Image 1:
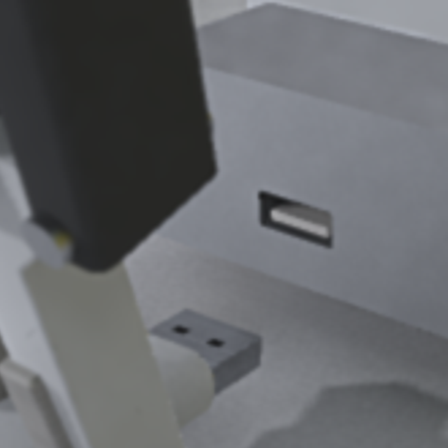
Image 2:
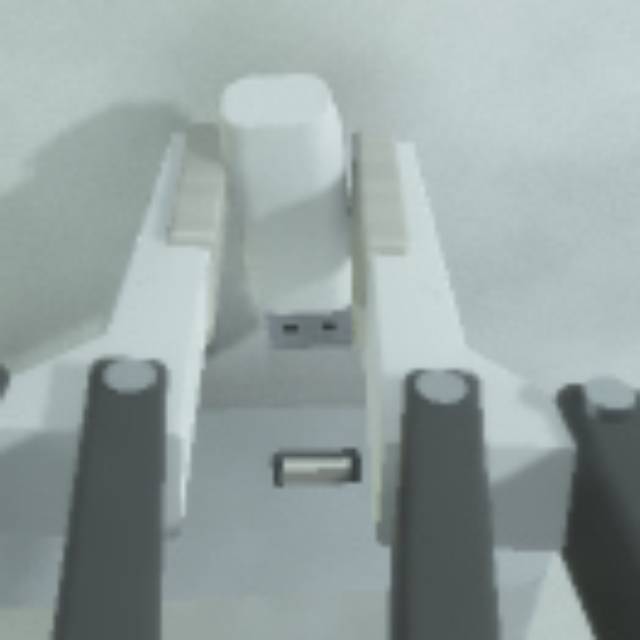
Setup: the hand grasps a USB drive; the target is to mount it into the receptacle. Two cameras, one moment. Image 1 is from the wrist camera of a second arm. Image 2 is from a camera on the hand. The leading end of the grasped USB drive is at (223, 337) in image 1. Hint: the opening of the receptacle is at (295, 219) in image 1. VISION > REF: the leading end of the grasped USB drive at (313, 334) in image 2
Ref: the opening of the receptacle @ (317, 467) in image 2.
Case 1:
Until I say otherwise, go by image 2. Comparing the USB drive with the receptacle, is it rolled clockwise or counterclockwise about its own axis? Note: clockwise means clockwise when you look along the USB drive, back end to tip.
clockwise
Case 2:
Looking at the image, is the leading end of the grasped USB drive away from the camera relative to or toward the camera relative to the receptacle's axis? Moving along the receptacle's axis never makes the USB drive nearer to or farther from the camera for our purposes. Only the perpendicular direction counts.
away
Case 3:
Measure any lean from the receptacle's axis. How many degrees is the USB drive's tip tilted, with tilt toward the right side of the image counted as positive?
8°
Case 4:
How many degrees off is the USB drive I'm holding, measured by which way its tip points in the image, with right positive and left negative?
8°
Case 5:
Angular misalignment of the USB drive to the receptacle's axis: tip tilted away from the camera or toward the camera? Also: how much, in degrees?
away, 6 degrees
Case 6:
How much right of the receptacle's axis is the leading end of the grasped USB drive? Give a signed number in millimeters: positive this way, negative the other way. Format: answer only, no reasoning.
-2.2
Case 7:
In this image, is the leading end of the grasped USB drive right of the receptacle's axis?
no
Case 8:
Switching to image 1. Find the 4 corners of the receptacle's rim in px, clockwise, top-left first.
(258, 189), (332, 212), (333, 250), (259, 225)
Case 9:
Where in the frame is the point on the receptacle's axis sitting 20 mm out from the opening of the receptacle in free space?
(189, 272)
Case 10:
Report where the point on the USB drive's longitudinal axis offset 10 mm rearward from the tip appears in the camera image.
(176, 365)
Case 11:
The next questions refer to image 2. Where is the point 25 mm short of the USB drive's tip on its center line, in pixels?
(296, 228)
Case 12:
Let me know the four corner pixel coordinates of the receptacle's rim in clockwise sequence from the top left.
(271, 451), (359, 448), (363, 482), (273, 486)
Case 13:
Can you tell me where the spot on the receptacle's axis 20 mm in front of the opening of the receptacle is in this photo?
(325, 381)
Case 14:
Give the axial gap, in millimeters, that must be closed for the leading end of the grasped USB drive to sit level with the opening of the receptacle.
15.5 mm
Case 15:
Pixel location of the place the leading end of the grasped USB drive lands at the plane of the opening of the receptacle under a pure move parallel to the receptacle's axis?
(308, 400)
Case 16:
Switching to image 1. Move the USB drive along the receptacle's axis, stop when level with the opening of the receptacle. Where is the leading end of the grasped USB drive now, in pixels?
(301, 293)
